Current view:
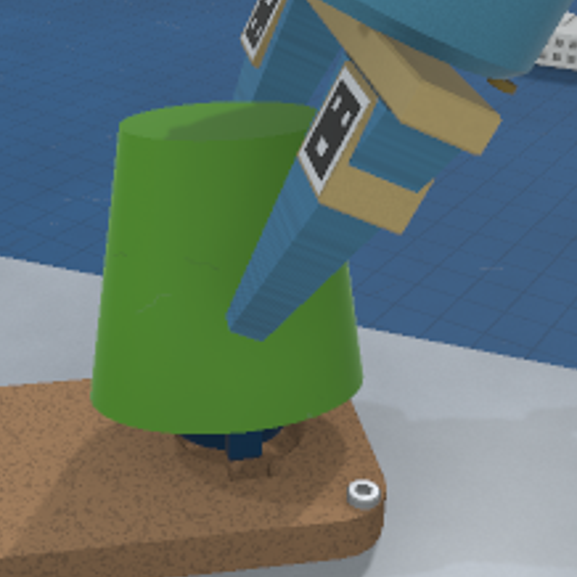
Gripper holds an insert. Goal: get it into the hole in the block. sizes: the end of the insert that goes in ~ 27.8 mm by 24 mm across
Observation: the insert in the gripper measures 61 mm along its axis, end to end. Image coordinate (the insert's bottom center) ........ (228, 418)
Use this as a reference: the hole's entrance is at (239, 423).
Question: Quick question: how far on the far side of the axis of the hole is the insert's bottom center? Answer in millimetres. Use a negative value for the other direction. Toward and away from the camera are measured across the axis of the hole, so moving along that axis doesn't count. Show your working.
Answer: Bottom at (228, 418), hole at (239, 423)
Gap along the axis ≈ 3.0 mm
Pushed straight in, it lands at (228, 430)
Its miss has a component of 6.6 px toward the camera
Scale that way ≈ 3.02 px/mm
Offset = 6.6 / 3.02 = 2.2 mm
Final answer: -2.2
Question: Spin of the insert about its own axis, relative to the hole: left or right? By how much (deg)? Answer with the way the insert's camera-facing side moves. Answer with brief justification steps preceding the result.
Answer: Across its bottom, its midline runs from (173, 424) to (283, 411)
Matched to the hole, that would run from (172, 423) to (283, 413)
So it's rolled about 3° right
Final answer: Right, 3°
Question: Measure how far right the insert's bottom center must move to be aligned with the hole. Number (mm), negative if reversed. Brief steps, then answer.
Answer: Bottom at (228, 418), hole at (239, 423)
Gap along the axis ≈ 3.0 mm
Pushed straight in, it lands at (228, 430)
Its miss has a component of 10.6 px left
Scale that way ≈ 4.93 px/mm
Offset = 10.6 / 4.93 = 2.2 mm
Final answer: 2.2
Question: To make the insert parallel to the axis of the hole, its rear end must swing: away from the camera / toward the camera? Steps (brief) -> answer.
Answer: Bottom at (228, 418)
50 mm back along its center line: (225, 180)
If it were straight, that would be at (227, 189)
The difference has a component of 10.5 px away from the camera
At about 2.33 px/mm, that's 10.5 / 2.33 = 4.5 mm
Its rear end leans asin(4.5 / 50) = 5° that way, so its bottom points toward the camera
Final answer: Toward
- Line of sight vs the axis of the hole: 53°
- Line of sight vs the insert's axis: 58°
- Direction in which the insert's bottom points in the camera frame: [0.02, 0.90, 0.44]
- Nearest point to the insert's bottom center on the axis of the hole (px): (239, 411)
